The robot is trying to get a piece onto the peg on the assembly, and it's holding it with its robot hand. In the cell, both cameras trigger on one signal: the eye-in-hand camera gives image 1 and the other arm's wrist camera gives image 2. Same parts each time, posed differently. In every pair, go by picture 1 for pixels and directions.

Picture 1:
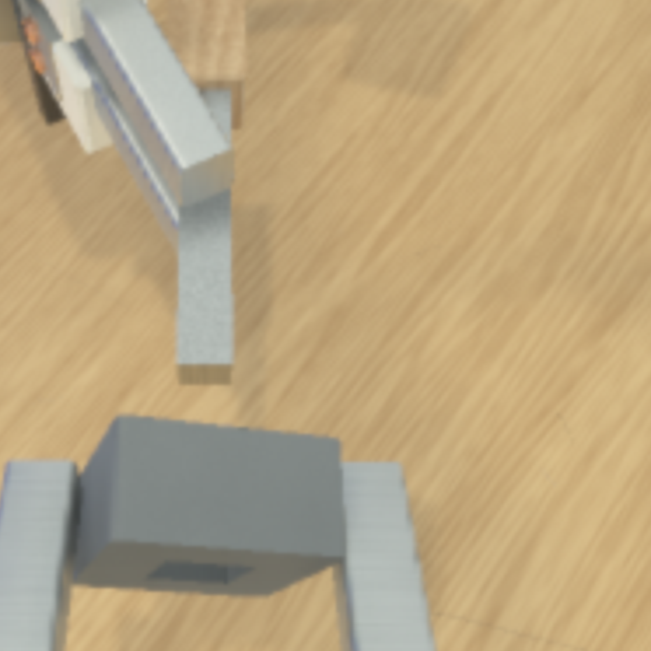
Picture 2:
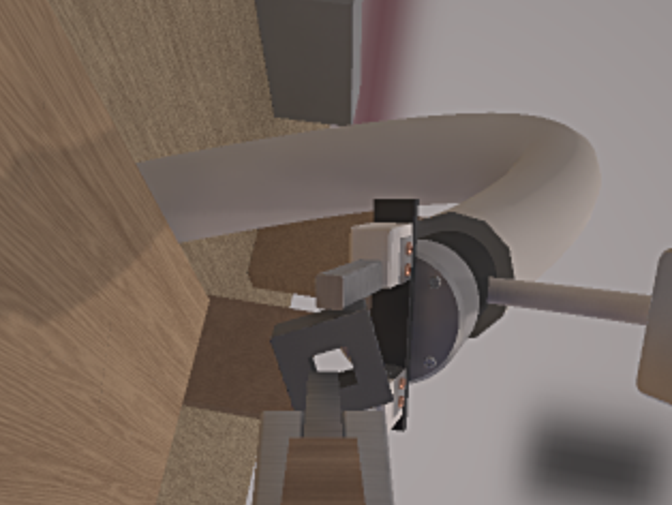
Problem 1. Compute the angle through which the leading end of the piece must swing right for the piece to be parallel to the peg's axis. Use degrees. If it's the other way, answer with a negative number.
0
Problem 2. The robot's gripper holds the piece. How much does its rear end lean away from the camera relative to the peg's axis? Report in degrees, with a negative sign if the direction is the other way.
0
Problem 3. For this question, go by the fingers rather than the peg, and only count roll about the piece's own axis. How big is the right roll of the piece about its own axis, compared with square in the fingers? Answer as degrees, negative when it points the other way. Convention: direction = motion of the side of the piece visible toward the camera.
17

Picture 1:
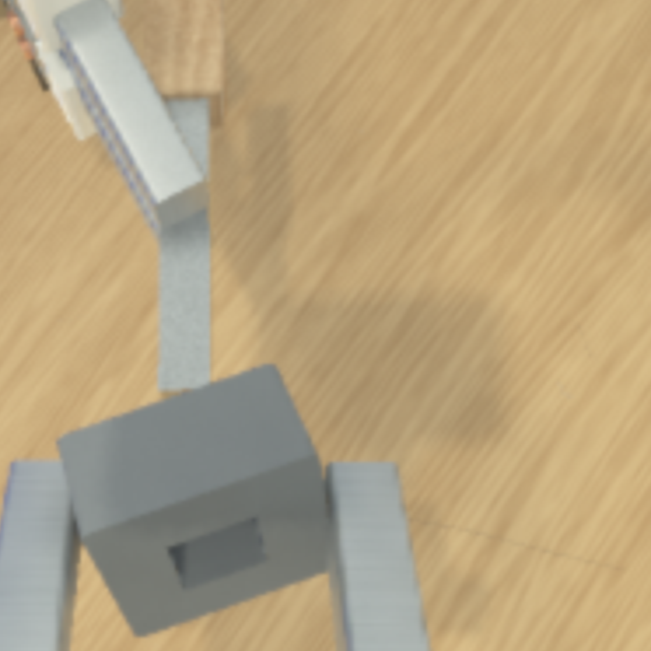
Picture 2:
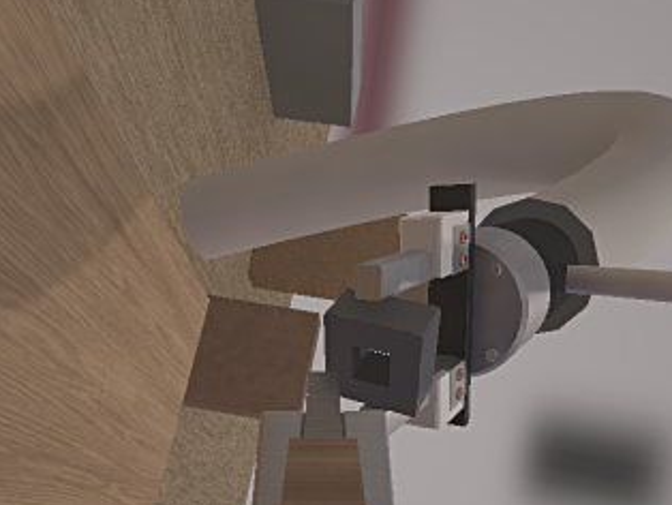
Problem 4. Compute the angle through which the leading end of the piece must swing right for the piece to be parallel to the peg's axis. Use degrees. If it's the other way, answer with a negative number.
16
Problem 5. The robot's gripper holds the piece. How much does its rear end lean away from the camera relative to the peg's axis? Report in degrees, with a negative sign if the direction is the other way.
-29
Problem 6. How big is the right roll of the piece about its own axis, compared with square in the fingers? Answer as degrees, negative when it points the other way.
-10

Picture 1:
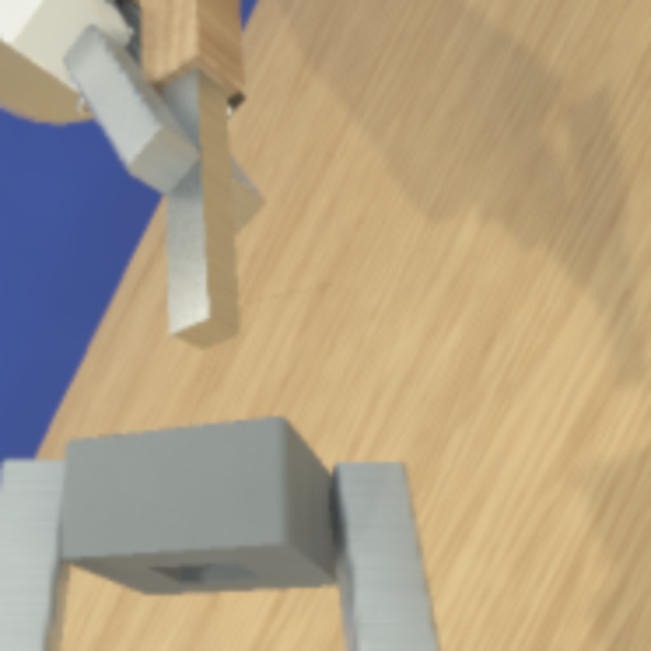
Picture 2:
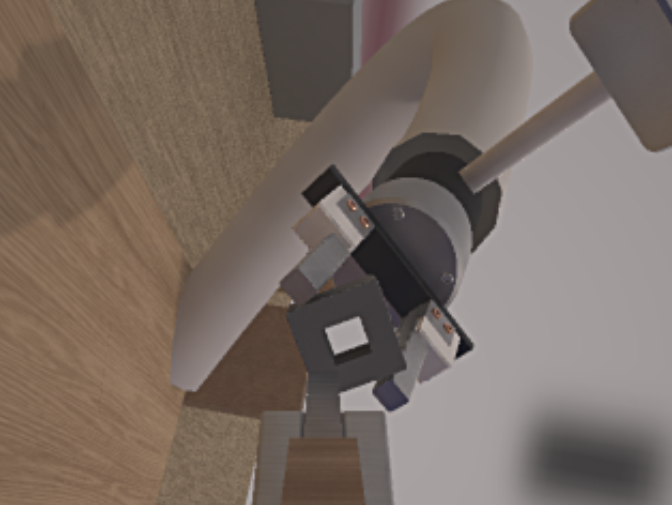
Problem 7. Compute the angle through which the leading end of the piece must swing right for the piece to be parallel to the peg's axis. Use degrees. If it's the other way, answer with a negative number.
-3
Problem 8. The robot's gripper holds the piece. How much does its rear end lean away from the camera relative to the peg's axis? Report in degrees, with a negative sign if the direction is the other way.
2
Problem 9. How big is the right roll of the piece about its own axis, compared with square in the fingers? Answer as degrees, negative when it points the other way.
-20

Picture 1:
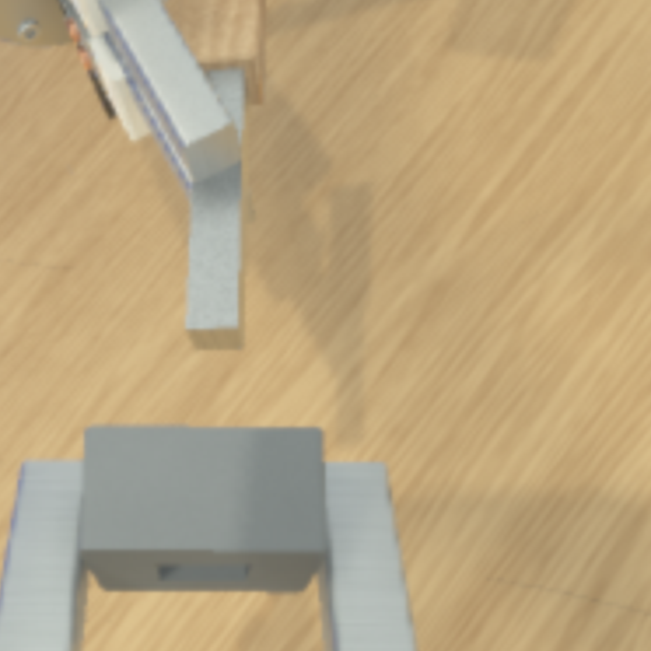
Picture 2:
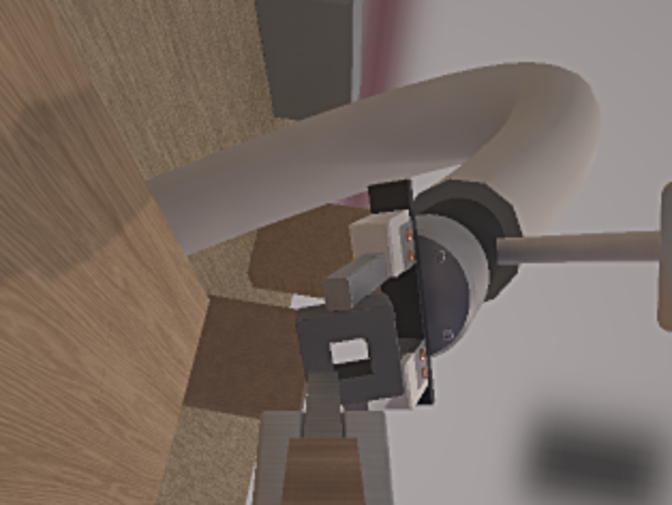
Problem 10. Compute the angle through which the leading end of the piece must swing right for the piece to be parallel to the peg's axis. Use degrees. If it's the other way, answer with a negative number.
2
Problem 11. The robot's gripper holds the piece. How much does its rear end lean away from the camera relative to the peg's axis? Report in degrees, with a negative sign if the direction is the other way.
1
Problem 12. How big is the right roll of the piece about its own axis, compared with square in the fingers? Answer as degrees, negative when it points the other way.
0

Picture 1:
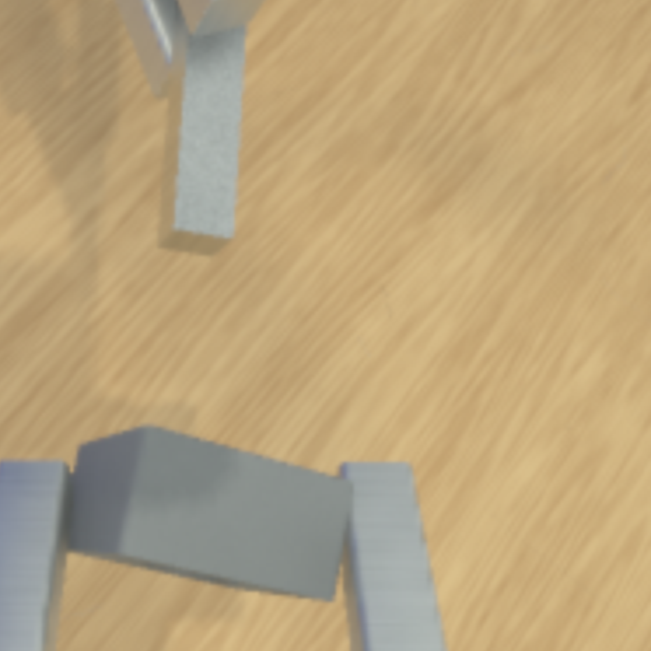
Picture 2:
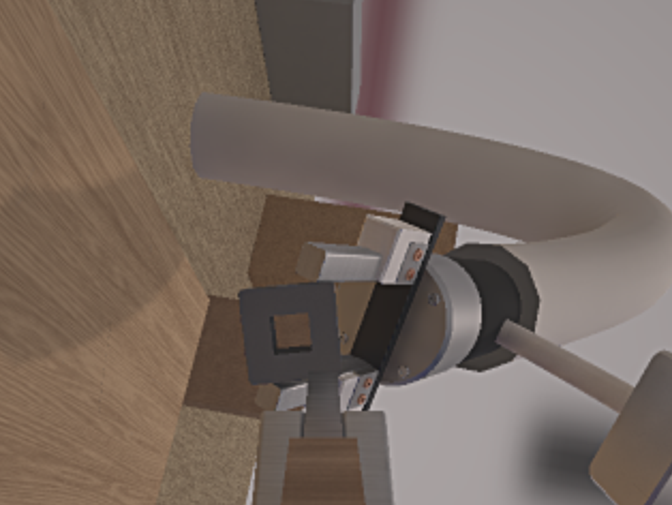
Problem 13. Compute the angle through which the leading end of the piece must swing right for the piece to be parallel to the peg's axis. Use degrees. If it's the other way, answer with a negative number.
-8
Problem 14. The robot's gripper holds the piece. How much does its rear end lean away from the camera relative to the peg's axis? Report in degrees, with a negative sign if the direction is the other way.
-2
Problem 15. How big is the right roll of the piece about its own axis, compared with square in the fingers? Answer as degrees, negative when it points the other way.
24
